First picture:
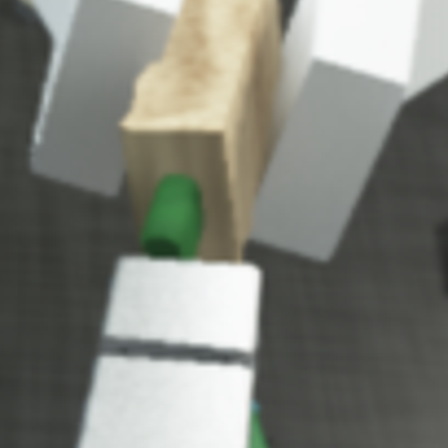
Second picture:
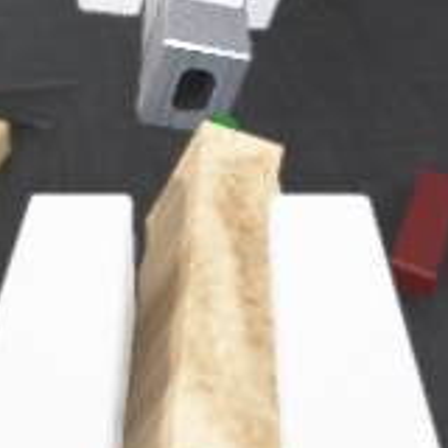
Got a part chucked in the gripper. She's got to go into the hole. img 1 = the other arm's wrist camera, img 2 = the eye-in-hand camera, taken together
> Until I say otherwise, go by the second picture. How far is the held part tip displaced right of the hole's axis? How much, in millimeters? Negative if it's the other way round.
2.5

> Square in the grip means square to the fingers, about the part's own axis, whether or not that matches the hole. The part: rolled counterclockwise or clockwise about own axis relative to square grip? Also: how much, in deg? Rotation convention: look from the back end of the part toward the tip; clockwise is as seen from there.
21.8° clockwise

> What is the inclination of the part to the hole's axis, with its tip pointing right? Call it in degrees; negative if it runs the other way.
4.9

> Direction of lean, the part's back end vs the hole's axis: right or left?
Left

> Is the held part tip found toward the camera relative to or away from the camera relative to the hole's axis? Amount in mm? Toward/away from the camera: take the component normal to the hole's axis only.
0.1 mm away

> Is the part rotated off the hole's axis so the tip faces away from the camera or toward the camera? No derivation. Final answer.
Away

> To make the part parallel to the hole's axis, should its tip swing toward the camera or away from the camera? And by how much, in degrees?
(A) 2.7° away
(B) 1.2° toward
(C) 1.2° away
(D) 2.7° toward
D

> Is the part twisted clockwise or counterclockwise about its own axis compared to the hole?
Clockwise

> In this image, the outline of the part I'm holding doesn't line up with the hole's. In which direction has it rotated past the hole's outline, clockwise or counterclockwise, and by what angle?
Clockwise, 7.1°.
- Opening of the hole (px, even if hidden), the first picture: (186, 327)
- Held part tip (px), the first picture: (163, 264)
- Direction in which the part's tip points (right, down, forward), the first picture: [-0.21, 0.52, -0.83]
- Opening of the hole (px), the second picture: (193, 91)
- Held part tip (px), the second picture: (216, 131)
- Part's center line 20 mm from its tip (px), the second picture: (203, 294)
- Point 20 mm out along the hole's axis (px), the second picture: (194, 242)
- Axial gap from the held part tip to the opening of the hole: 6.1 mm
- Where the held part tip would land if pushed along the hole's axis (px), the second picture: (215, 91)
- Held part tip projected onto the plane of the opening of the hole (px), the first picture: (154, 317)
